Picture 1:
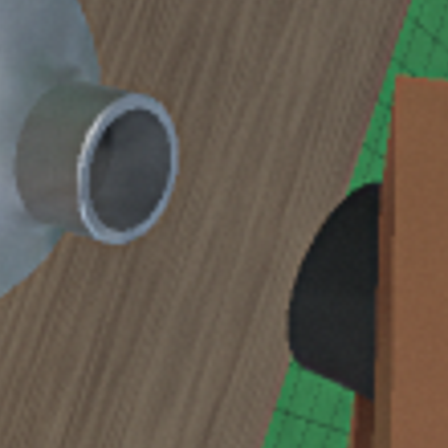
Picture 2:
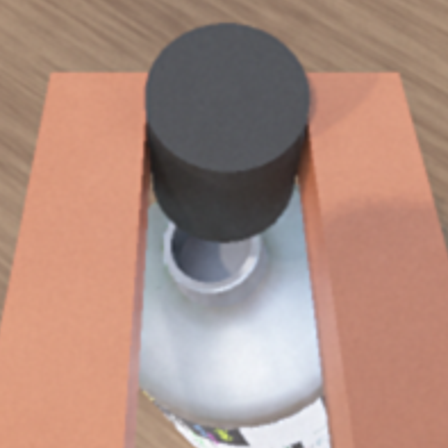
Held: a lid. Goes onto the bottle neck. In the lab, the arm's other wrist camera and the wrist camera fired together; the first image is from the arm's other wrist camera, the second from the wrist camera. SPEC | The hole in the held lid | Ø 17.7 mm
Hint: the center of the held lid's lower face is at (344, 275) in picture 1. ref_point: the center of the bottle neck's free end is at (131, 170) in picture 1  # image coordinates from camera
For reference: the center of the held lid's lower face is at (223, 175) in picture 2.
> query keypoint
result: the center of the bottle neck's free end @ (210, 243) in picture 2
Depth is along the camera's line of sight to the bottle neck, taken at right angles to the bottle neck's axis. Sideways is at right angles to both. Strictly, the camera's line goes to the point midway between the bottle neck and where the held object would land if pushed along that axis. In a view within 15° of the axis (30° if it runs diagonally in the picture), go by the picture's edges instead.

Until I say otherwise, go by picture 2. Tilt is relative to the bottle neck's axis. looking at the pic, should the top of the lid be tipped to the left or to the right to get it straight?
left
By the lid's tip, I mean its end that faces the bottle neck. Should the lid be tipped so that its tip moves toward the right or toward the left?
Its tip should move toward the right.
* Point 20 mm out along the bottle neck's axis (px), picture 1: (278, 208)
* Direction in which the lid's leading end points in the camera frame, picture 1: [-0.84, -0.38, 0.38]
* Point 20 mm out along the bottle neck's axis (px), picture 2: (190, 200)
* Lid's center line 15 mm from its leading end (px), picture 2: (225, 132)
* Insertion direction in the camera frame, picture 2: [0.17, 0.40, 0.90]
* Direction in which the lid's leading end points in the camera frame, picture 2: [0.00, 0.41, 0.91]
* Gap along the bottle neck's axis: 27.6 mm
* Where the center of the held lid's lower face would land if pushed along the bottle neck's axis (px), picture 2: (247, 238)
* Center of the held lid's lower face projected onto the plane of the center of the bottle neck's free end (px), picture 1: (140, 219)
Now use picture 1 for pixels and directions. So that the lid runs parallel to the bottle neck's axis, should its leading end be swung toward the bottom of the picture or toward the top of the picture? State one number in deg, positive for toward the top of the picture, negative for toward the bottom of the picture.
-8
